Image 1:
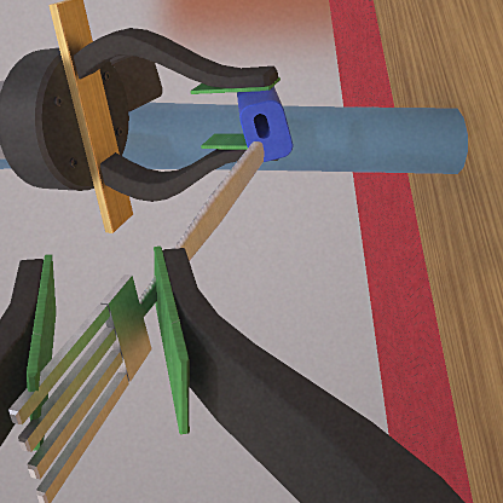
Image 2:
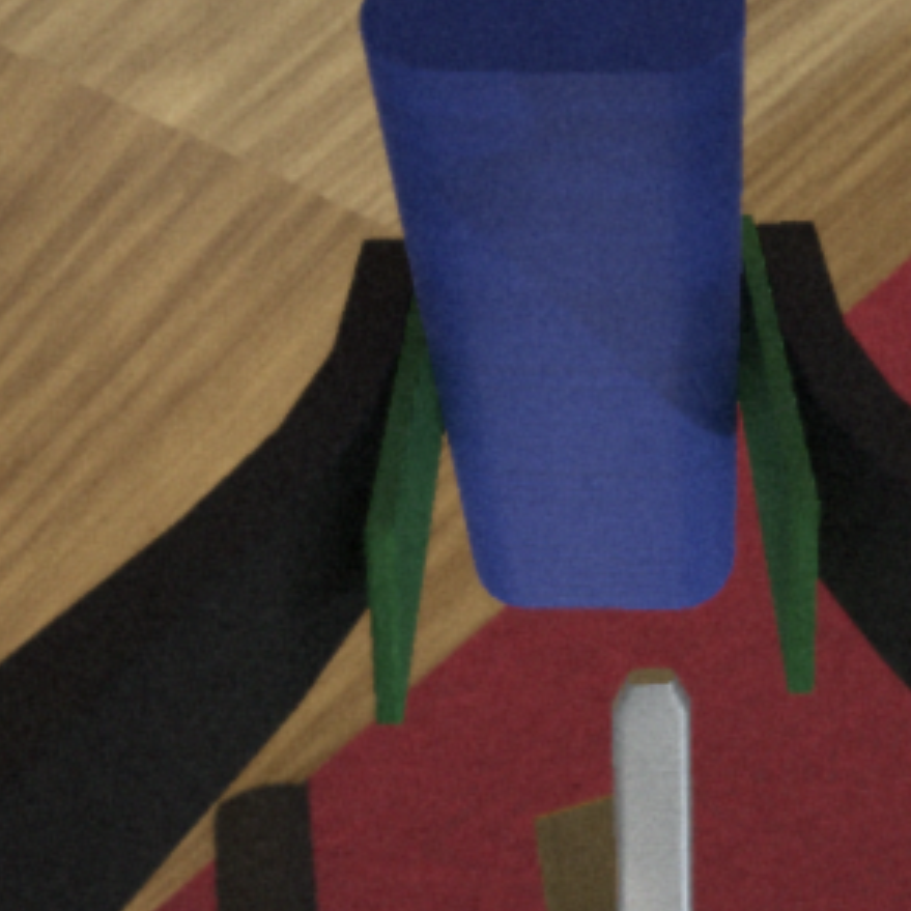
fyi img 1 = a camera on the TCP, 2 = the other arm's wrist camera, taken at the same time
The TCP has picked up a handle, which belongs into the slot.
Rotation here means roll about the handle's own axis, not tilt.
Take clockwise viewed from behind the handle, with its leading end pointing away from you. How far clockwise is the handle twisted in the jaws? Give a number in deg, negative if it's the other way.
-14
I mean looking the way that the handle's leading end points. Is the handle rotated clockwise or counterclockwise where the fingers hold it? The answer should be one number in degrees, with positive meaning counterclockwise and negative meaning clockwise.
14
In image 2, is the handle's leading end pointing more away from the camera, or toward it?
toward
